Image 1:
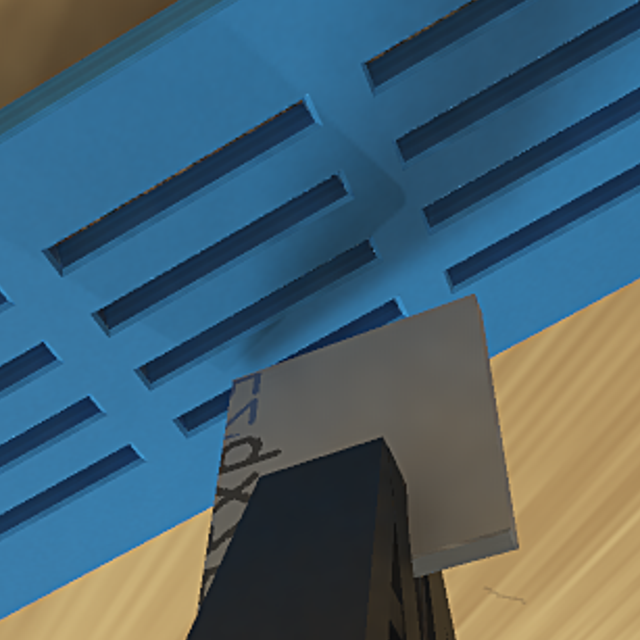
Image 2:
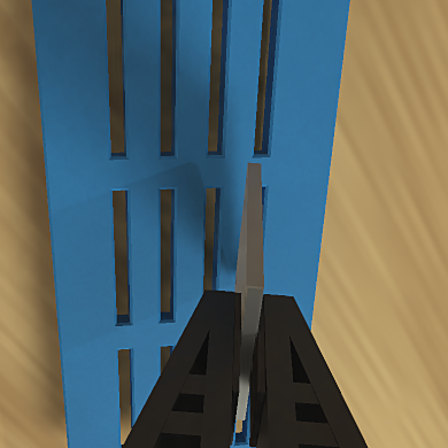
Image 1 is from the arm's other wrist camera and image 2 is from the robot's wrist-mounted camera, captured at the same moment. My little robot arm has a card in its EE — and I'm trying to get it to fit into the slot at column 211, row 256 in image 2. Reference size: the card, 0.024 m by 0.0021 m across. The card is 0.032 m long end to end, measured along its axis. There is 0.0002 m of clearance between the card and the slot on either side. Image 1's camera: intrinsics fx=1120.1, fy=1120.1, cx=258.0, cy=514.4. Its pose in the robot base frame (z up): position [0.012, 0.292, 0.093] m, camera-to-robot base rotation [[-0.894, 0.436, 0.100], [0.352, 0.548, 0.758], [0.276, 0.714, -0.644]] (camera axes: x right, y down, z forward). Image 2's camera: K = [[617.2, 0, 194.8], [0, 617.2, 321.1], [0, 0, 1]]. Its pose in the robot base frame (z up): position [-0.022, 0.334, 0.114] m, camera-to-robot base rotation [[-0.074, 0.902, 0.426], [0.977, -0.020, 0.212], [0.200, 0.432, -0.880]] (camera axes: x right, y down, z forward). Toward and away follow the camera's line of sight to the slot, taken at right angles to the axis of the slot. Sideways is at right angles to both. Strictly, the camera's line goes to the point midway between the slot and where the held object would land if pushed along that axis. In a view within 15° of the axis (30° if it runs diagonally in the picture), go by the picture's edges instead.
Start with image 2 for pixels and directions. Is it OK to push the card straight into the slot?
No. Swing the card's tail end 15.1° right and 14.5° up in the image, pivoting on its leading end. Shift the card 5.0 mm left and 6.4 mm down in the image. Then guide it straight in.
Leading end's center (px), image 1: (353, 346)
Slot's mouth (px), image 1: (258, 315)
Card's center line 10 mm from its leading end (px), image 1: (352, 408)
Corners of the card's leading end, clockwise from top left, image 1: (233, 378), (474, 292), (481, 311), (242, 395)
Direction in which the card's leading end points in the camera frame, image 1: [0.07, -0.65, 0.76]
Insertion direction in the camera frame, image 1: [-0.28, -0.71, 0.64]
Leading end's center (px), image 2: (247, 228)
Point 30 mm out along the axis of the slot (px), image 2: (260, 331)
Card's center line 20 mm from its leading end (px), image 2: (246, 302)
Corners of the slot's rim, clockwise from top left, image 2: (207, 188), (221, 188), (215, 317), (202, 318)
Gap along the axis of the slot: 4.6 mm
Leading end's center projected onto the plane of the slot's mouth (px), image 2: (239, 220)
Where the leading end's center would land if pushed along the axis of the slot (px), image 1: (337, 316)

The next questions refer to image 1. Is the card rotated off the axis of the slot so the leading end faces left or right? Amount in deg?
15.5° right

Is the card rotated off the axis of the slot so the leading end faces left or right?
Right
